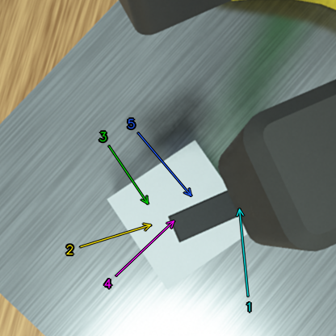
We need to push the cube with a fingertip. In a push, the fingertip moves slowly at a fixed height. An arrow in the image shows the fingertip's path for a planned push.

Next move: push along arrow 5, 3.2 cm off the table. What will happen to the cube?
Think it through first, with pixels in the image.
The push goes from (138, 132) to (190, 195).
In the image, it goes mostly down.
The center of mass is at (179, 215).
The push's line passes right of the center of mass.
Pushing down, right of the center of mass, turns it clockwise.
Answer: It slides, and turns clockwise by about 20° (seen from above).
